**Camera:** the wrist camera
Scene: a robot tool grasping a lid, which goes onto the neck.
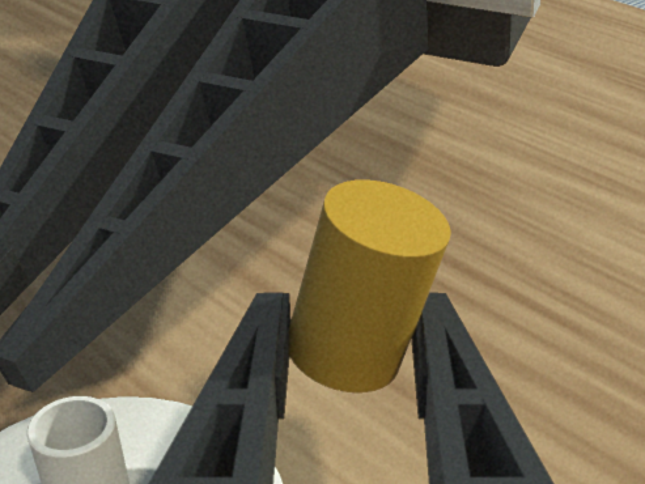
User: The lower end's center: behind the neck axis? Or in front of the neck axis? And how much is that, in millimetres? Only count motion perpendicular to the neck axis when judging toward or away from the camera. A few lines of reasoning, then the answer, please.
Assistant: Lower end at (342, 353), neck at (71, 424)
Gap along the axis ≈ 3.1 mm
Pushed straight on, it lands at (343, 368)
Its miss has a component of 19.7 px away from the viewer
Scale that way ≈ 4.54 px/mm
Offset = 19.7 / 4.54 = 4.3 mm
Final answer: 4.3 mm behind
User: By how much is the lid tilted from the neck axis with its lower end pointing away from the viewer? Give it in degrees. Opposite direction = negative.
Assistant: 3
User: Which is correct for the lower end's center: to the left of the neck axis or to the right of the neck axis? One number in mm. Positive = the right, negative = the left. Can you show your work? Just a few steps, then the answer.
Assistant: Lower end at (342, 353), neck at (71, 424)
Gap along the axis ≈ 3.1 mm
Pushed straight on, it lands at (343, 368)
Its miss has a component of 276.5 px to the right
Scale that way ≈ 6.84 px/mm
Offset = 276.5 / 6.84 = 40.4 mm
Final answer: 40.4
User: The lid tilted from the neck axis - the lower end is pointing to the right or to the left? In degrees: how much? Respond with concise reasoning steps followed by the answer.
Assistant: Lower end at (342, 353)
20 mm back along its center line: (378, 246)
If it were straight, that would be at (342, 241)
The difference has a component of 34.7 px to the right
At about 7.18 px/mm, that's 34.7 / 7.18 = 4.8 mm
Its rear end leans asin(4.8 / 20) = 14° that way, so its lower end points to the left
Final answer: 14 deg left
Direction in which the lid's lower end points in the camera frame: [-0.25, 0.74, 0.63]
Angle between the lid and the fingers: 86 deg
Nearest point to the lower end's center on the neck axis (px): (66, 408)
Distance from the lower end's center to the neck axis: 40.7 mm
